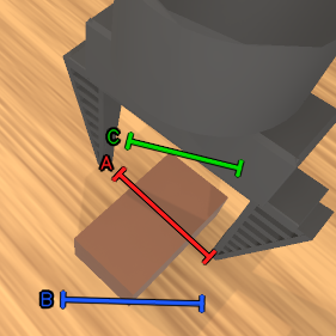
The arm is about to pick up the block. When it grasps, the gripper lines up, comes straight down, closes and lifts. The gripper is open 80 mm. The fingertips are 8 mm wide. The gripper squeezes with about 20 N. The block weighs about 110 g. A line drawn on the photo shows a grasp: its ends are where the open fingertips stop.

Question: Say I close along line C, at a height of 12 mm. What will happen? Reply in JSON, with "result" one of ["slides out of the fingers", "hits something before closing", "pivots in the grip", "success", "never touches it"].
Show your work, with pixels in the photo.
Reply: Open fingertips: (129, 141) and (239, 168)
Way in: clear.
Between the pads: nothing. They close 8 mm to the side of it.
Answer: {"result": "never touches it"}
